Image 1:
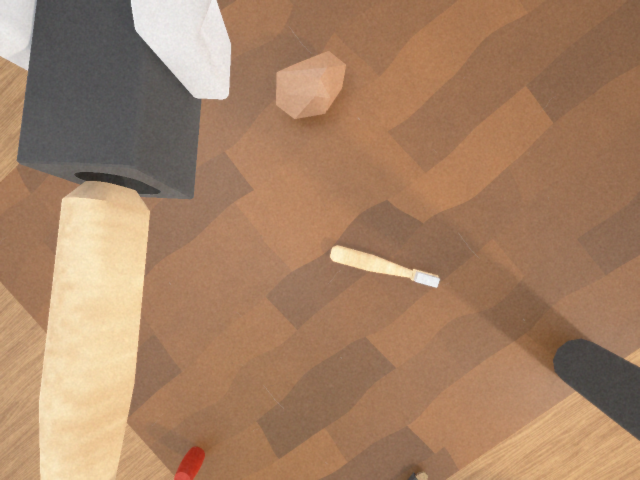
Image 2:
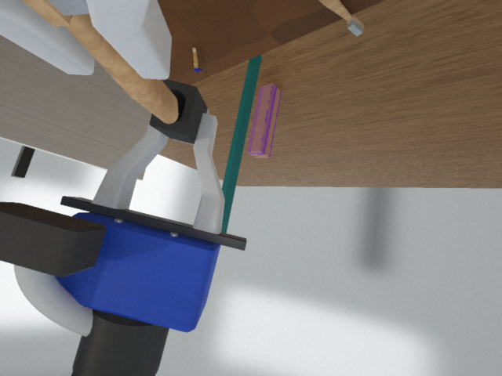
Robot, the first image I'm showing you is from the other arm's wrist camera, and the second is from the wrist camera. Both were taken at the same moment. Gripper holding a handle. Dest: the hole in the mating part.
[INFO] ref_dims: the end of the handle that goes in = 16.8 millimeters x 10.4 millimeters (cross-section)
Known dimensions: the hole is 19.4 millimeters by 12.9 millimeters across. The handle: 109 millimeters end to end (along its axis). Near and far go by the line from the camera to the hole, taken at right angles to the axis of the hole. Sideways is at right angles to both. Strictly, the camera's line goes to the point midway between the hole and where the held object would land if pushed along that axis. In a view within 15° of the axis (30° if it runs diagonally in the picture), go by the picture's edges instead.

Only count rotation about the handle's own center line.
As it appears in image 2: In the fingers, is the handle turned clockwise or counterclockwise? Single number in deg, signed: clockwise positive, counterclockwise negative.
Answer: -8
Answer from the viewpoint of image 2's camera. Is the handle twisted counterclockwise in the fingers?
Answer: Yes
